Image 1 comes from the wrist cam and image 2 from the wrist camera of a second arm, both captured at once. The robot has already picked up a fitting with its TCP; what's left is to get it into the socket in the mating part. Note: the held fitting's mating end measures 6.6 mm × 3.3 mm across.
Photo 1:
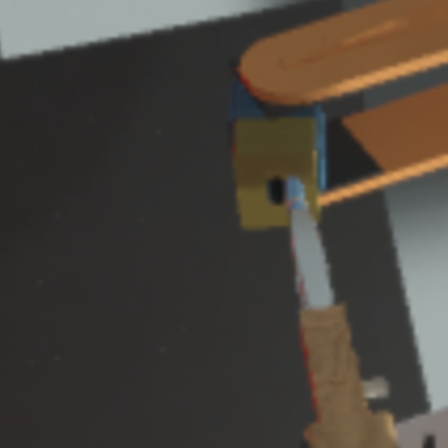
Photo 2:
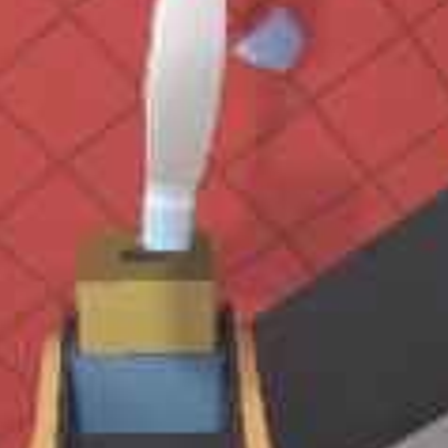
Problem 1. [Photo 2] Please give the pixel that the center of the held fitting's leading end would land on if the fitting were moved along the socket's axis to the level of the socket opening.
[165, 265]

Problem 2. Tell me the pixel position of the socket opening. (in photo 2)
[146, 254]

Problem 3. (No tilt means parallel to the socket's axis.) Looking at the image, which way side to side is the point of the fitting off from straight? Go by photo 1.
Left

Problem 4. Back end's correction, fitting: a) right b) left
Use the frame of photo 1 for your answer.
b

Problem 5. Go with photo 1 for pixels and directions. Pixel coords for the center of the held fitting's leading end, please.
[293, 191]

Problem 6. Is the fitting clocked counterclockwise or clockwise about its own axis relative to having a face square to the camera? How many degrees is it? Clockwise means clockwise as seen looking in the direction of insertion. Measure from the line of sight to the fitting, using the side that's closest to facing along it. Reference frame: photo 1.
Can't tell exactly from this view: probably between 22° clockwise and 17° counterclockwise. A closer look or another angle would help.

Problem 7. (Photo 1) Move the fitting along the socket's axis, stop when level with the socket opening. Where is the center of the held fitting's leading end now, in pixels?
[293, 180]

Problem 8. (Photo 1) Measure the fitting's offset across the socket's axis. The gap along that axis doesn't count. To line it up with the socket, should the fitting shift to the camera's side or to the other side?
the other side

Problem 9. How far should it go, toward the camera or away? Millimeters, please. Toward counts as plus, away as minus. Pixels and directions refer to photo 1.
-2.9 mm

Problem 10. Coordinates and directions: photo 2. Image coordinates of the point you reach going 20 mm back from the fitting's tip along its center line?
[179, 111]

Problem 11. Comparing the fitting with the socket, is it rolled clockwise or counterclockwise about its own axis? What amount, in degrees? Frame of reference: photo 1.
Can't tell exactly from this view: somewhere between 13° clockwise and 17° counterclockwise. I'd look again from closer, or from another side.

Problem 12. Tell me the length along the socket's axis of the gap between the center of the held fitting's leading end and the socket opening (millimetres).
3.3 mm

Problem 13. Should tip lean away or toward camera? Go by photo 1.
toward

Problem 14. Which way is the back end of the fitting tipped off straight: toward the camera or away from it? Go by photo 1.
The back end is tipped toward the camera.

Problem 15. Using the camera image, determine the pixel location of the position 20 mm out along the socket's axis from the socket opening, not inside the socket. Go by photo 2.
[143, 120]

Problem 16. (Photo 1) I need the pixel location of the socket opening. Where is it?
[276, 191]

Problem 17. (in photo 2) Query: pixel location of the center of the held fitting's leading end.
[165, 244]

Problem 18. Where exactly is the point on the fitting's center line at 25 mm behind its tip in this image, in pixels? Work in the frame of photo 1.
[310, 270]

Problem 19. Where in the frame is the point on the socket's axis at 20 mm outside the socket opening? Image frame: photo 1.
[274, 261]

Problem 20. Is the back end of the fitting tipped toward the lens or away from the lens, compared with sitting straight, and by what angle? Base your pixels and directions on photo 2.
Toward the lens, 8°

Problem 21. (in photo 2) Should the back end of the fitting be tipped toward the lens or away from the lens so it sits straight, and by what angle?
Away from the lens, 8°
